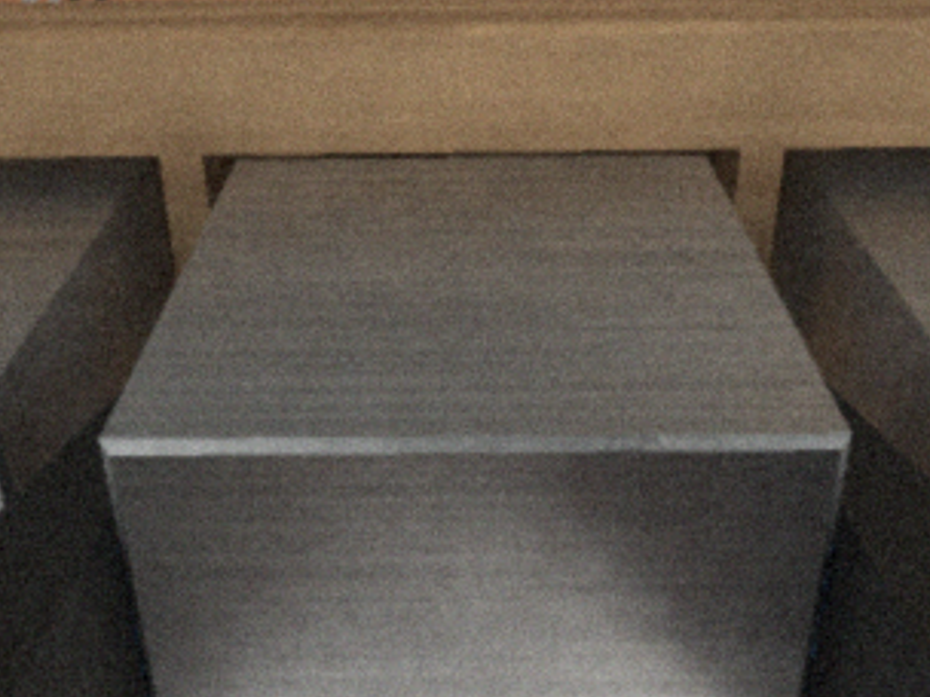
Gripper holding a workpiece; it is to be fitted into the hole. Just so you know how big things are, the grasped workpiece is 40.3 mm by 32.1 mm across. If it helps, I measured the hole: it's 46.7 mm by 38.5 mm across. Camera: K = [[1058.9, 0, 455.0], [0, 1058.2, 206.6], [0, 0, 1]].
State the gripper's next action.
Move the workpiece 0.3 cm to the far side. Then push it straight in.
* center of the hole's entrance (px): (472, 340)
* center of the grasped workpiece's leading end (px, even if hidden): (472, 314)
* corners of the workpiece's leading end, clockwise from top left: (246, 164), (696, 159), (670, 445), (277, 448)
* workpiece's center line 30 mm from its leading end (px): (474, 546)
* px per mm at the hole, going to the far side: 9.0
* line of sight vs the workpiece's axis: 31 degrees
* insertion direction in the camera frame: [0.01, -0.43, 0.90]
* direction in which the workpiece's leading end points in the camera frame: [0.01, -0.43, 0.90]
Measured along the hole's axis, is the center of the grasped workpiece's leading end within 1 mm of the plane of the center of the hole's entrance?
yes
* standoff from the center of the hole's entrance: 0.0 cm
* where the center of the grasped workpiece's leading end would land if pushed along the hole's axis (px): (472, 313)
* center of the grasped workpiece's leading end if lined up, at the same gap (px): (472, 341)
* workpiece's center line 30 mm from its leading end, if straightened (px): (474, 545)
